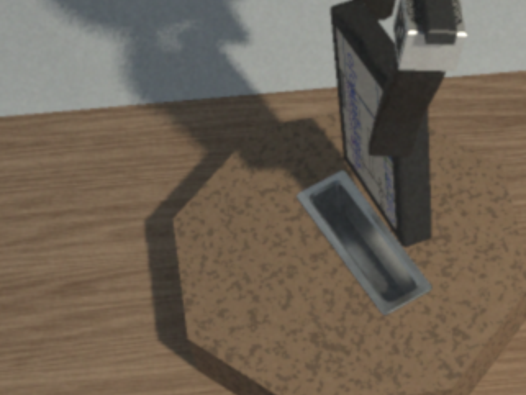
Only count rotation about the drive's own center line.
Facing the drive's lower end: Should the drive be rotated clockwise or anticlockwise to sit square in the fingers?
Anticlockwise
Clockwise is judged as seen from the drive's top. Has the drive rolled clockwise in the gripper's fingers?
No
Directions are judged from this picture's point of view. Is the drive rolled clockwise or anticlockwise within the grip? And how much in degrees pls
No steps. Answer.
Anticlockwise, 19.0 degrees
